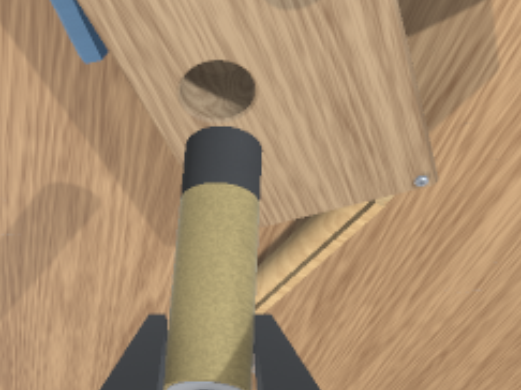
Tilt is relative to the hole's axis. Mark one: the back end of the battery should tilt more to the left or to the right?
right
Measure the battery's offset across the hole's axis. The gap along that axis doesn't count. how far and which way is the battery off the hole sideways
1.5 mm right
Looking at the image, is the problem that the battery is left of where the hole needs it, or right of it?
It's right of it.
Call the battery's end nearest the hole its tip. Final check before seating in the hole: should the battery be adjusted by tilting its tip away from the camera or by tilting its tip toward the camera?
It should be adjusted by tilting its tip 9° away from the camera.
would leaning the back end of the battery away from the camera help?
no
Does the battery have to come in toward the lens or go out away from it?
out
